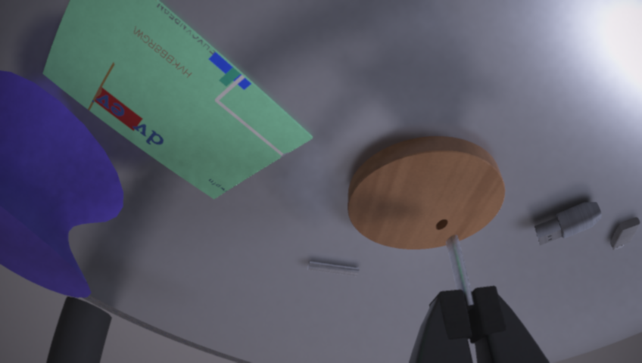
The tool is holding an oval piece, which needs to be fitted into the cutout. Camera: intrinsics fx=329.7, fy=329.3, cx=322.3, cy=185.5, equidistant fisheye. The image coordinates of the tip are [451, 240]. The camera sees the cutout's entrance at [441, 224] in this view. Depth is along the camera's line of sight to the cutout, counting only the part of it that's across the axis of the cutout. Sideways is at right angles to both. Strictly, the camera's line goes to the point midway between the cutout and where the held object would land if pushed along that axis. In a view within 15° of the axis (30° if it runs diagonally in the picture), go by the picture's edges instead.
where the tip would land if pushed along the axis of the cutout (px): [447, 214]
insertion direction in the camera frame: [0.07, -0.76, 0.65]
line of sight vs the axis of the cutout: 58 deg
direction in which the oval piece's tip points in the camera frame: [-0.01, -0.76, 0.64]
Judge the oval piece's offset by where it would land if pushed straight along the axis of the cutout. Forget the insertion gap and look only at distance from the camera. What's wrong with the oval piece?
Too close to the camera.
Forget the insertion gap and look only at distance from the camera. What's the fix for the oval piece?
Move it away from the camera.
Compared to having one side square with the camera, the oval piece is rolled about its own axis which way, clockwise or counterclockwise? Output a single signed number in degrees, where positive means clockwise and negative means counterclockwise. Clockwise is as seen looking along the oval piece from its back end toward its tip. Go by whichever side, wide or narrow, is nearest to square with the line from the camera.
27
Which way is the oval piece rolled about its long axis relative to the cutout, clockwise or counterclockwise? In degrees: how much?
counterclockwise, 3 deg
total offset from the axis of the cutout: 7.2 mm
